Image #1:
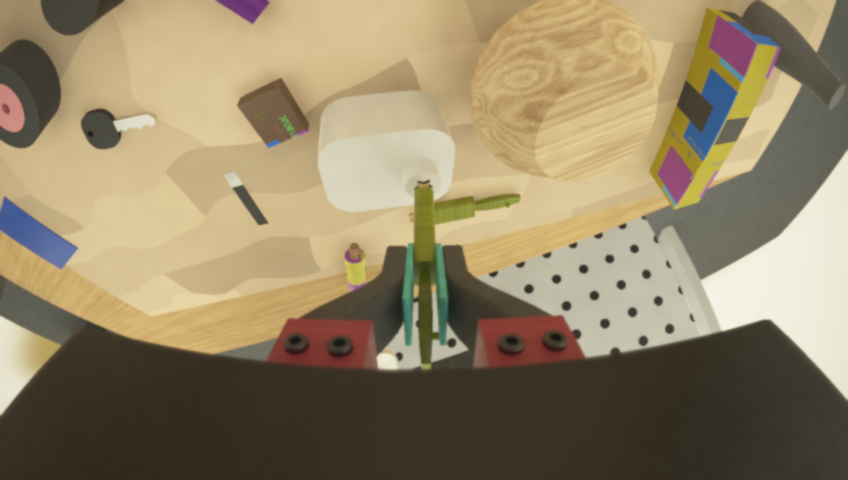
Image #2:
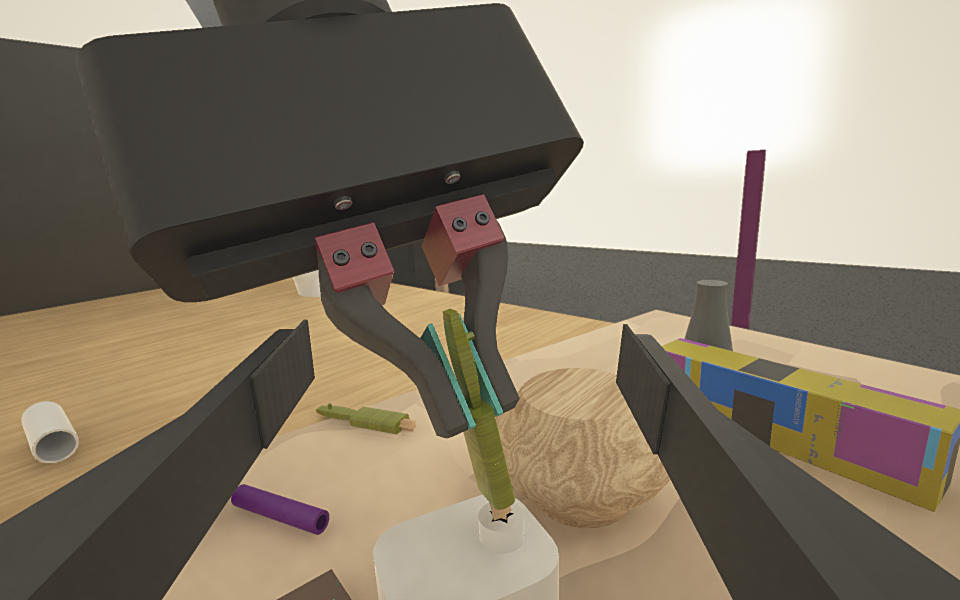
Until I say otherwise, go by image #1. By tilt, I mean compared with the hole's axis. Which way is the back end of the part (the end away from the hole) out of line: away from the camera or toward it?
Toward it

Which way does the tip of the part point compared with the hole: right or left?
Right

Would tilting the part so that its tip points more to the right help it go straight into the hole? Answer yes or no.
no
